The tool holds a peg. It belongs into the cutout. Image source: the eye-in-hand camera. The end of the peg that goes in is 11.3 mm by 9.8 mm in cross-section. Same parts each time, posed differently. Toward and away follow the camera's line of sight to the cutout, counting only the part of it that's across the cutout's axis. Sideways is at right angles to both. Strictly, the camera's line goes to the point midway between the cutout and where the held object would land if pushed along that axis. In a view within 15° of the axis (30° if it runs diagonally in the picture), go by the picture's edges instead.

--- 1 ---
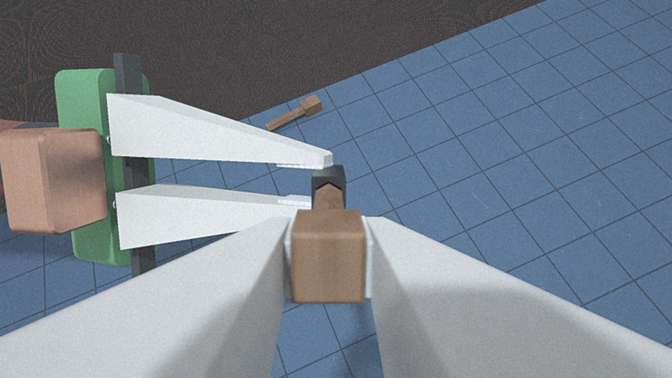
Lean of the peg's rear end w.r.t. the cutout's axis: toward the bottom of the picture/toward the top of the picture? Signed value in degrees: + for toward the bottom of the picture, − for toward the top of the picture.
-0.1
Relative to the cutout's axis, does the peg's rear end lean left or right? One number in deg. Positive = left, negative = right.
-0.1
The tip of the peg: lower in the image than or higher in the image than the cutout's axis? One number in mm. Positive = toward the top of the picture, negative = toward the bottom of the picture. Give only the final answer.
0.0
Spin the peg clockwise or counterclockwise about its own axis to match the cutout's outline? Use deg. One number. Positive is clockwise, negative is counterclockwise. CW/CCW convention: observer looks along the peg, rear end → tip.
0.0
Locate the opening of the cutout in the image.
(328, 195)
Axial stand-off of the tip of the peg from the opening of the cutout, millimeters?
Unclear from nearly end-on: probably 0 to 11 mm. A side view would settle it.

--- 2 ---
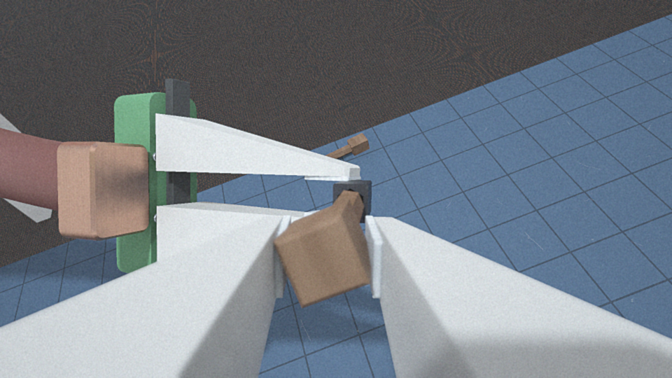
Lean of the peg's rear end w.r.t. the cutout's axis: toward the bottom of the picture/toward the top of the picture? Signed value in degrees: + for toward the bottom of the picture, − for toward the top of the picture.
4.3
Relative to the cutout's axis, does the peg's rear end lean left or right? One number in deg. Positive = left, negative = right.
-0.5
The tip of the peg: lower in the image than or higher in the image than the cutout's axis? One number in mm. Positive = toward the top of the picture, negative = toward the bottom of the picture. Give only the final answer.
0.0
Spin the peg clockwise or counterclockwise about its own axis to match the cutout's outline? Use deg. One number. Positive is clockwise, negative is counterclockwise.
23.4
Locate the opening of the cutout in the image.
(350, 203)
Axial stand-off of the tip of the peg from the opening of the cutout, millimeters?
Unclear from nearly end-on: probably 0 to 8 mm. A side view would settle it.

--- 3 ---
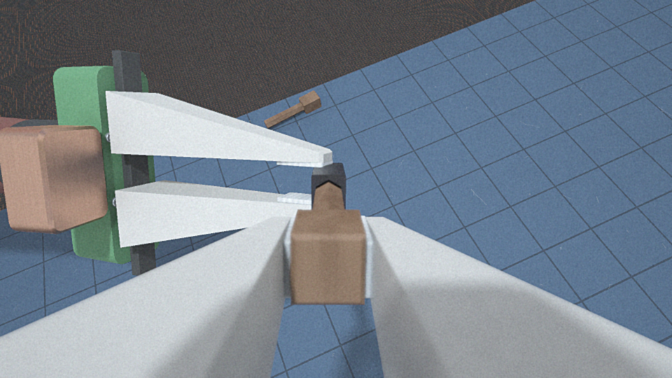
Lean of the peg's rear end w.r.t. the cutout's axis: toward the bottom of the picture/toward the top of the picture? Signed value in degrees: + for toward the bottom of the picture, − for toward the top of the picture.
0.0
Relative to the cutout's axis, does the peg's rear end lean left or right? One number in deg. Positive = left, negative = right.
0.0
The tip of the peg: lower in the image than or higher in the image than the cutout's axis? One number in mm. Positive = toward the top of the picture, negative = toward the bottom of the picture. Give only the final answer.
0.0
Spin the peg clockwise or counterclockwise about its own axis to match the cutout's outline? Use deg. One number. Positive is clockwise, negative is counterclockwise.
0.0
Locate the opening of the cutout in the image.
(328, 193)
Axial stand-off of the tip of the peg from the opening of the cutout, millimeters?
Unclear from nearly end-on: probably 0 to 12 mm. A side view would settle it.

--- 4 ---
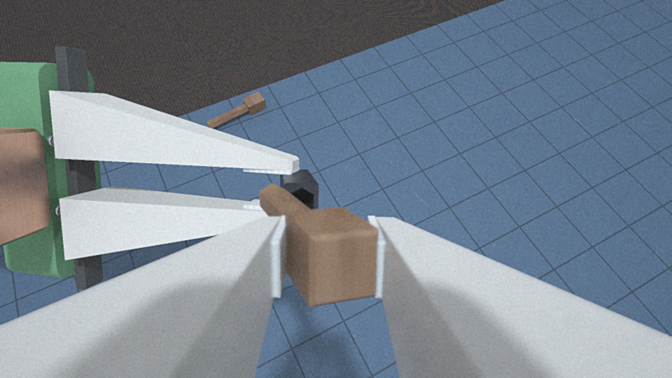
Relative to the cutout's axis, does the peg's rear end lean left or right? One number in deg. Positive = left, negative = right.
-10.6
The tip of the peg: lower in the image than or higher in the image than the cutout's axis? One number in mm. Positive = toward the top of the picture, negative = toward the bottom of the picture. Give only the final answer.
3.7
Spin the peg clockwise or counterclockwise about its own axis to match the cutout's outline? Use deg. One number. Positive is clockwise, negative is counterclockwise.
1.5
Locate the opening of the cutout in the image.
(301, 201)
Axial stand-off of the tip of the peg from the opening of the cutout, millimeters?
Unclear from nearly end-on: probably 0 to 14 mm. A side view would settle it.

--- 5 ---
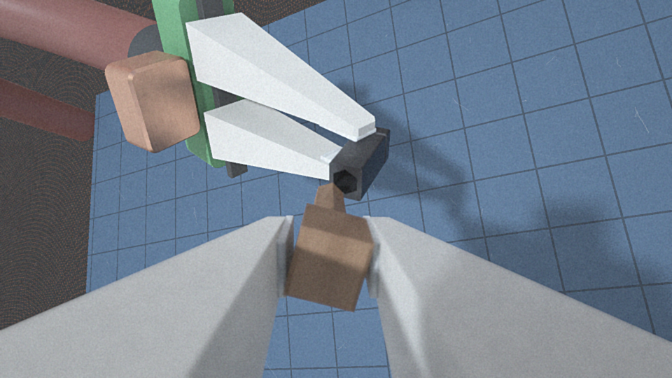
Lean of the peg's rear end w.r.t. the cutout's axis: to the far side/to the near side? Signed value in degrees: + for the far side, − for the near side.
-32.3
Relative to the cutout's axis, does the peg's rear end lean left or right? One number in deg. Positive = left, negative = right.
-7.6
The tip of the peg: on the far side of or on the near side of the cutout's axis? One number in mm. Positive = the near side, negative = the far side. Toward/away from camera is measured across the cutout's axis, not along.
-3.8
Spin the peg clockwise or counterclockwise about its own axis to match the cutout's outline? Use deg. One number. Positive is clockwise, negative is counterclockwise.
-11.3
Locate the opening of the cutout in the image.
(345, 182)
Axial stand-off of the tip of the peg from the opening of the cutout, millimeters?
8.4 mm

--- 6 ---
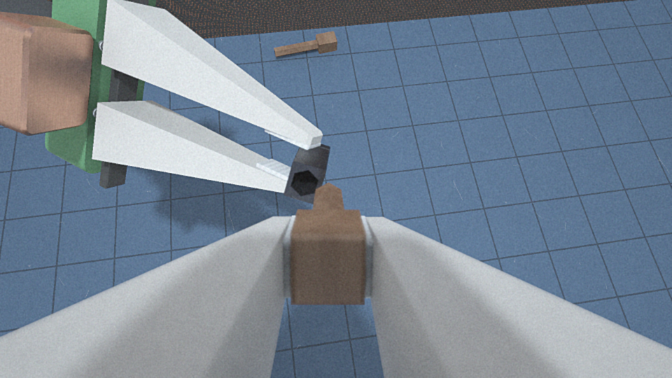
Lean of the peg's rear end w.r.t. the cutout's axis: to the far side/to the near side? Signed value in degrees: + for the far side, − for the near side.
-9.9
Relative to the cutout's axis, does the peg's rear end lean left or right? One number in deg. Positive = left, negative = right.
-0.7
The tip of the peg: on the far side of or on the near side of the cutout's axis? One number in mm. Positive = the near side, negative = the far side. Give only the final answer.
-0.9
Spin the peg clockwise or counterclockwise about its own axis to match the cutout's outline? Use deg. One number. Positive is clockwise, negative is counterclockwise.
16.6
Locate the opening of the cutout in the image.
(304, 183)
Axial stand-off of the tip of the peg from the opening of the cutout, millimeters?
6.5 mm

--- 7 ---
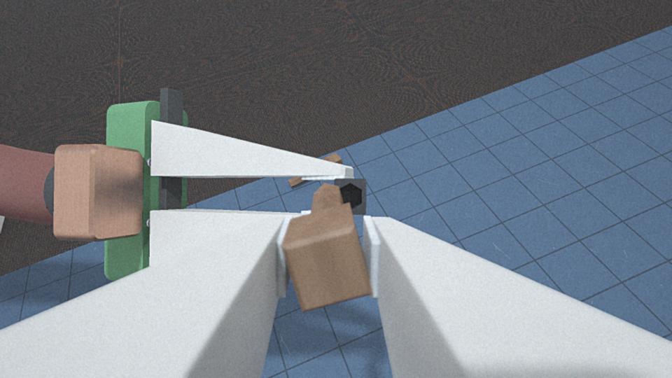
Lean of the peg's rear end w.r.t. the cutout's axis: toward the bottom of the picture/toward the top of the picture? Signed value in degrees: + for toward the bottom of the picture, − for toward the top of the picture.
11.7
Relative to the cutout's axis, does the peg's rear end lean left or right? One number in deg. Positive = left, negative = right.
-2.8
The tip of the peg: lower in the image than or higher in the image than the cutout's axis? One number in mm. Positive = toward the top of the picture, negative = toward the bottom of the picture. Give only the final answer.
0.0
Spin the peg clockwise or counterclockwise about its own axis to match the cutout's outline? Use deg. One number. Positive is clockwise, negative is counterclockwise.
16.1
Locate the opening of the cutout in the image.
(350, 196)
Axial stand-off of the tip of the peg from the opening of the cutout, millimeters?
Unclear from nearly end-on: probably 4 to 23 mm. A side view would settle it.

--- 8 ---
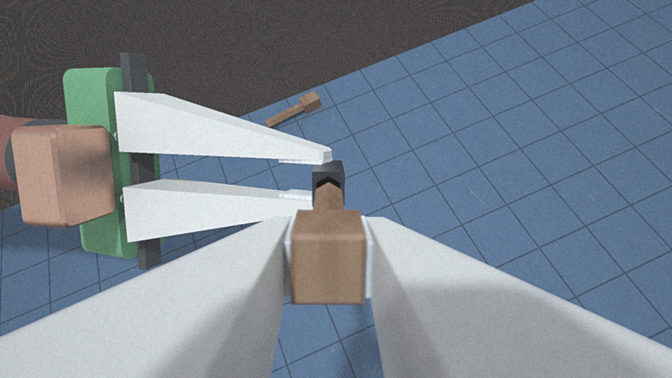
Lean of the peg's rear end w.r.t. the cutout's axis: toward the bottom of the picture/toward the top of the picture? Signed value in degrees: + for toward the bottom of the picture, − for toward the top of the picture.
0.0
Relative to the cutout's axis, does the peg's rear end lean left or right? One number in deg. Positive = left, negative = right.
0.0
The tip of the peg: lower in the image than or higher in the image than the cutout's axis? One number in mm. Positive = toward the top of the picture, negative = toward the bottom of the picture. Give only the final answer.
0.0
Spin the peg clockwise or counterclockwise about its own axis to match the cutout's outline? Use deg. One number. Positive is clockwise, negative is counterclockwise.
0.0
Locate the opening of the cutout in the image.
(328, 189)
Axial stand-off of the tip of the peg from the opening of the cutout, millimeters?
Unclear from nearly end-on: probably 2 to 20 mm. A side view would settle it.
